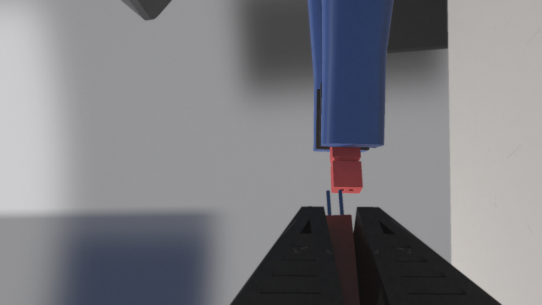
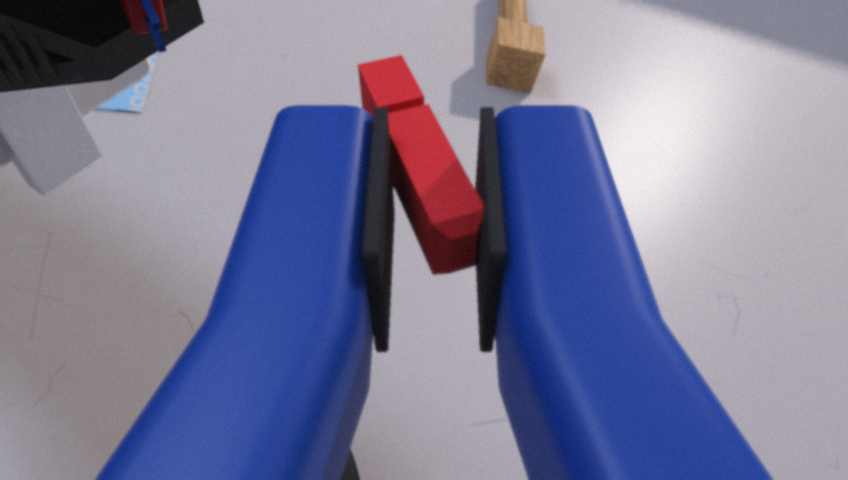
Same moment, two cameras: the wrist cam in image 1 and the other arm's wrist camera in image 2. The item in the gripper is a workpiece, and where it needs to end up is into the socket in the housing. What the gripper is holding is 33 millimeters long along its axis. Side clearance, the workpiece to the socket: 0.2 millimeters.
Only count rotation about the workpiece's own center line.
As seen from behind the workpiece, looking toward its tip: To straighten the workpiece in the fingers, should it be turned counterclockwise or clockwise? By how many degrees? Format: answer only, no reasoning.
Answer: Clockwise, 6.5°
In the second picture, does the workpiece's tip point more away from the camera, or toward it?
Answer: Toward
